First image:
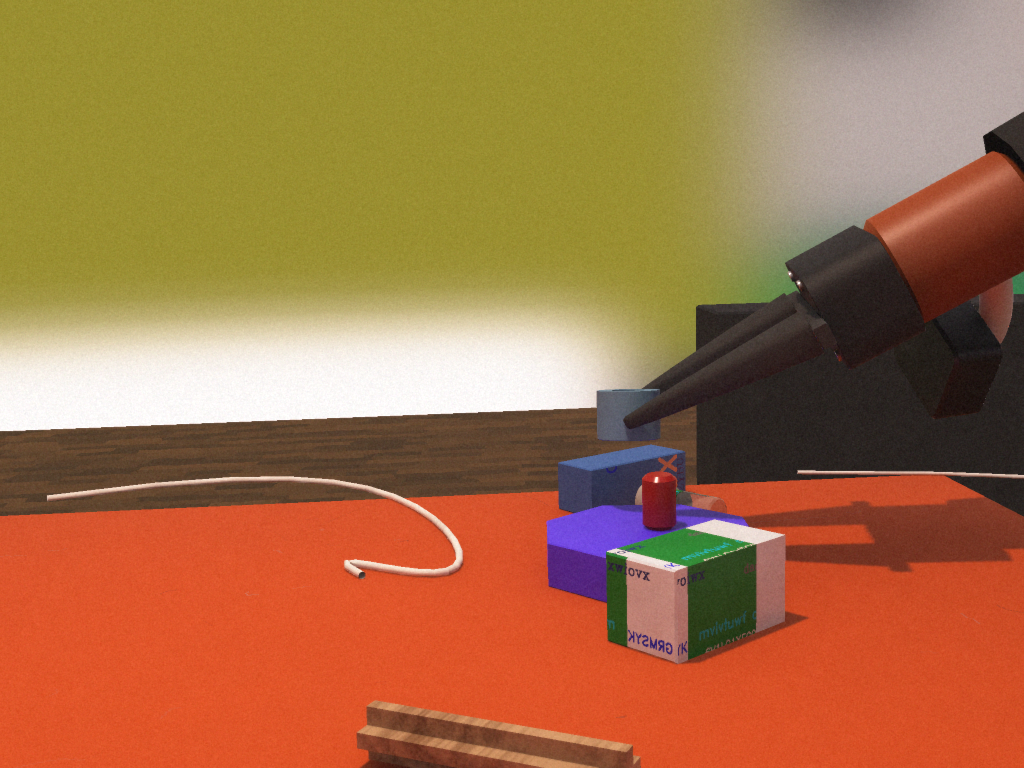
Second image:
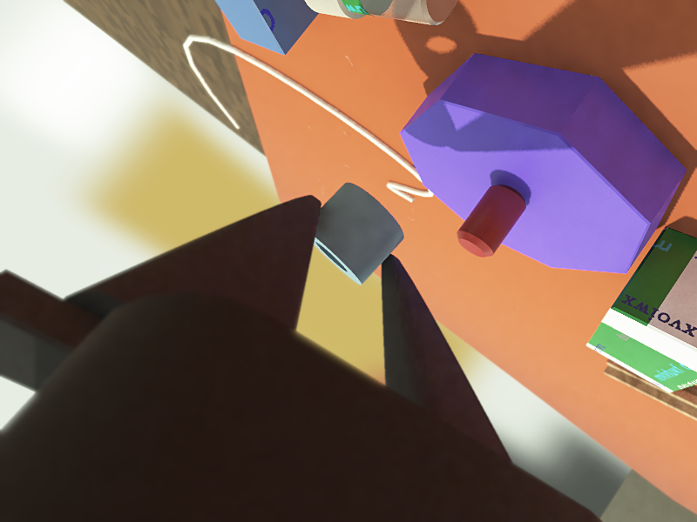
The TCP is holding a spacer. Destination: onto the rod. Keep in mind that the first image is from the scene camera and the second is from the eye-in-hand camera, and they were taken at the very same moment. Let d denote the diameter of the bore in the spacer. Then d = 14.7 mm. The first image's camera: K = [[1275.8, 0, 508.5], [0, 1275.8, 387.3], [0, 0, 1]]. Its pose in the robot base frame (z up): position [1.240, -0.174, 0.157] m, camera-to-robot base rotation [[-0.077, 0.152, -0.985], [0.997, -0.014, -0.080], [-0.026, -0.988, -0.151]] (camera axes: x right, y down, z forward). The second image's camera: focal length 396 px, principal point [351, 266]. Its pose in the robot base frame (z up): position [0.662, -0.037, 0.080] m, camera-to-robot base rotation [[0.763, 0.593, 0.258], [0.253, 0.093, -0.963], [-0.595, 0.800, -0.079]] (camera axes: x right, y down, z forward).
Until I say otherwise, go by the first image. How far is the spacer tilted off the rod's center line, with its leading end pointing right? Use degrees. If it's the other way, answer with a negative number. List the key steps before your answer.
Leading end at [628, 438]
20 mm back along its center line: [628, 392]
If it were straight, that would be at [628, 393]
The difference has a component of 0.3 px left
At about 2.31 px/mm, that's 0.3 / 2.31 = 0.1 mm
Its back end leans asin(0.1 / 20) = 0° that way
Answer: 0
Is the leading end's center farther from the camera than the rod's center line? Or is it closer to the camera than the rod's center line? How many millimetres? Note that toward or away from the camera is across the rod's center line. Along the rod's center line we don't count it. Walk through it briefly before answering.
The first image: leading end at [628, 438], rod at [658, 474]
The second image: leading end at [374, 211], rod at [471, 248]
Let g be the gap along the axis, d the offset away from the first image's camera, and s the offset to the right in the first image
s ≈ -12.5 mm
In the first image it looks 15.5 mm out along the axis: 0.98 g + 0.22 d = 15.5
In the second image it looks -33.1 mm across the axis (right is positive): -0.88 d + 0.48 s = -33.1
Solving: g = 8.9 mm, d = 30.8 mm
Answer: farther, 30.8 mm
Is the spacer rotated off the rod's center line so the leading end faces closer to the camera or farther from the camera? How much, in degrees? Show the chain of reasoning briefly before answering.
If it were straight, the spacer would be seen about 79° from end-on
It's seen about 85° from end-on
Its back end leans 85 - 79 = 6° farther from the camera, so its leading end points closer to the camera
Answer: closer, 6 degrees
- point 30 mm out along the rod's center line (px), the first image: [658, 402]
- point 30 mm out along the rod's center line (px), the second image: [418, 321]
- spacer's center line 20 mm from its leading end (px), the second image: [333, 254]
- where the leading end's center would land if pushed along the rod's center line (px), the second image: [389, 190]
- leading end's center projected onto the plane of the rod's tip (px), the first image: [629, 458]
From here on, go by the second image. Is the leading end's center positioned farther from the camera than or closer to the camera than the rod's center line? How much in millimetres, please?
farther, 0.2 mm
